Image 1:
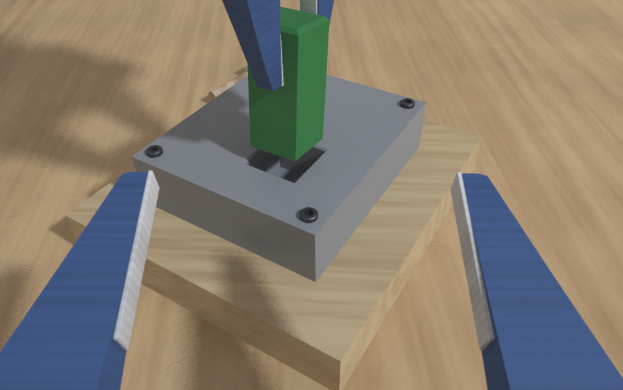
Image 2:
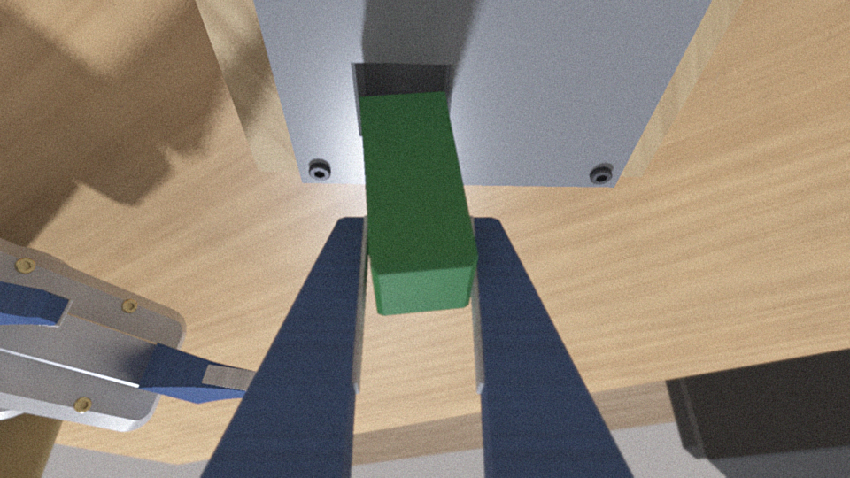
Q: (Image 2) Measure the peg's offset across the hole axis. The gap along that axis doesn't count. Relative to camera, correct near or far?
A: Near
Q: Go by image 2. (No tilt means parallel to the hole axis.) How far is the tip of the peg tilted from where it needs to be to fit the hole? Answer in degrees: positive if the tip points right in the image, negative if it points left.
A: -6.3°
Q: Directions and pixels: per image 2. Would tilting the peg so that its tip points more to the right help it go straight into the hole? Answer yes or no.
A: yes
